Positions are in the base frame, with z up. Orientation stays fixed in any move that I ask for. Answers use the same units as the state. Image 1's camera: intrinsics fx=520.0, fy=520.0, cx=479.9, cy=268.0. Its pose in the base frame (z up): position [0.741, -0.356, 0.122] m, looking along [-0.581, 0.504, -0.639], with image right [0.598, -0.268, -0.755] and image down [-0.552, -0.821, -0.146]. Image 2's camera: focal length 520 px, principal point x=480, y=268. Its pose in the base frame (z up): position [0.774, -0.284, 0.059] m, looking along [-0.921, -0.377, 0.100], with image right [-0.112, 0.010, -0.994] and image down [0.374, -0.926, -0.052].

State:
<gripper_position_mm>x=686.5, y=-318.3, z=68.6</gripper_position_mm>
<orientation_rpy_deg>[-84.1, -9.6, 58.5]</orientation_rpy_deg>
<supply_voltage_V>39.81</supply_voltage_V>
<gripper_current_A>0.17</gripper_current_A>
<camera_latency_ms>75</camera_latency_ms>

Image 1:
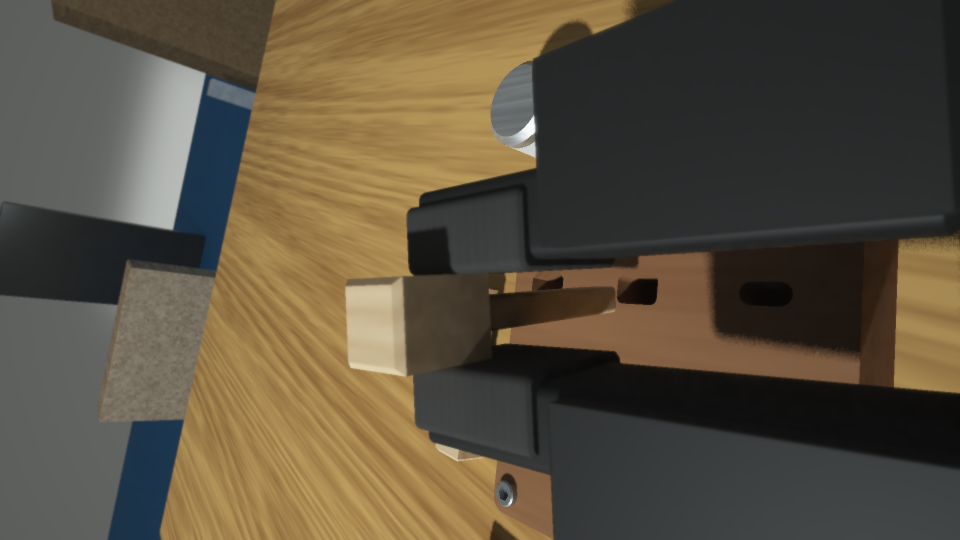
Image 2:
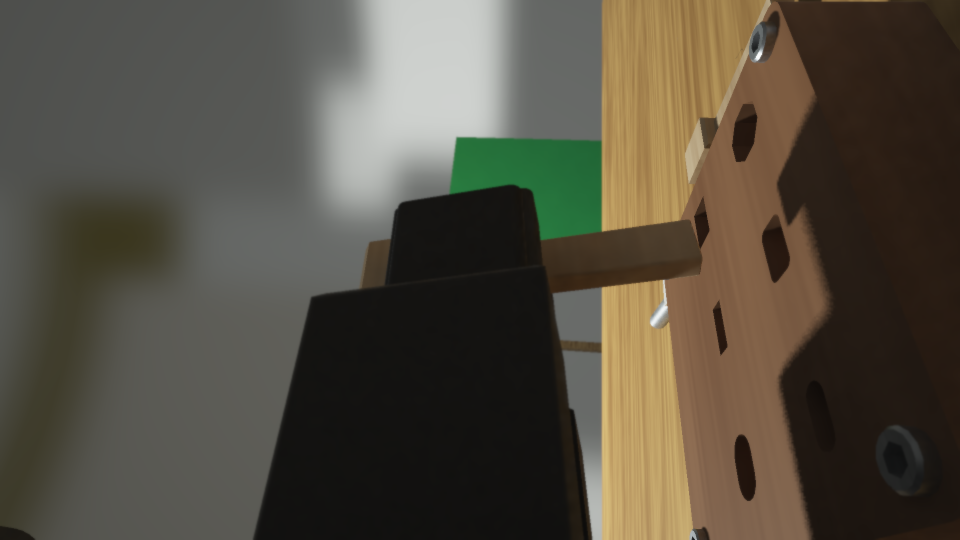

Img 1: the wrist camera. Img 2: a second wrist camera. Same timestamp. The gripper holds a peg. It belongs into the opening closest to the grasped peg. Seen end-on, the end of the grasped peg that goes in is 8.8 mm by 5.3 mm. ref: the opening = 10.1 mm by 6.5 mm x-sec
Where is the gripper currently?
x=686.5, y=-318.3, z=68.6
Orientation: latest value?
[-84.1, -9.6, 58.5]
